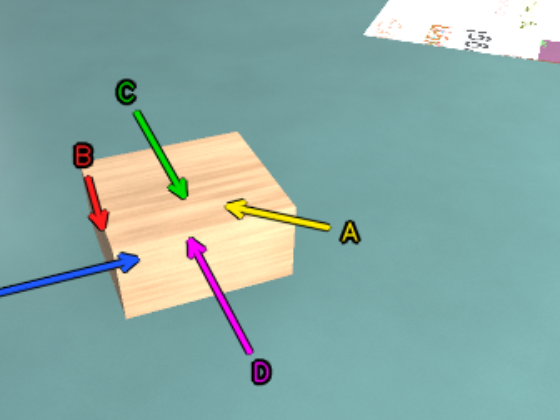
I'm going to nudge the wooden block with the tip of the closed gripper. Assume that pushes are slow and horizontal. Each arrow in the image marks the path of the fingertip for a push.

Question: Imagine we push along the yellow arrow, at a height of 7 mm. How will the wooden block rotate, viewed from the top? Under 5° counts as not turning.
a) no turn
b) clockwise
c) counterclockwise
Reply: c
